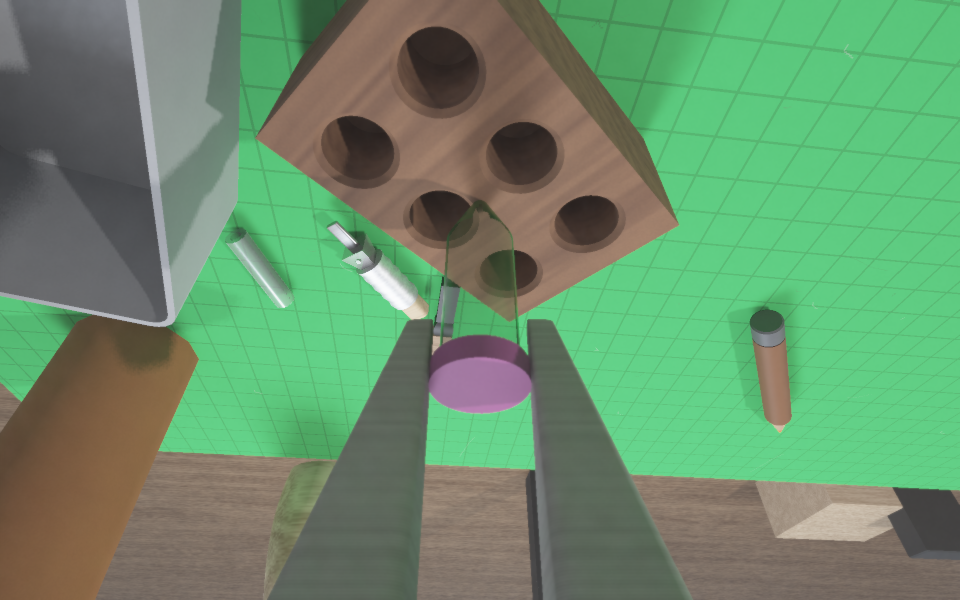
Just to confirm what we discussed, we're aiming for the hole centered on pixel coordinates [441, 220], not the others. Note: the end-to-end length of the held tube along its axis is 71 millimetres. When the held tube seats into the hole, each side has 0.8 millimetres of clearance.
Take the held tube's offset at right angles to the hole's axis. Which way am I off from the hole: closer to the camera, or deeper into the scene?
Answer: Closer to the camera.
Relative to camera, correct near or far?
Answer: Far
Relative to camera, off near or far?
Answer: Near
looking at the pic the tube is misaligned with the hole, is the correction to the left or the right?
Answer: to the left
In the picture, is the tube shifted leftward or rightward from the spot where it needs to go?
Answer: It's shifted rightward.
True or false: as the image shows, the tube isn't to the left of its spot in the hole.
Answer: True
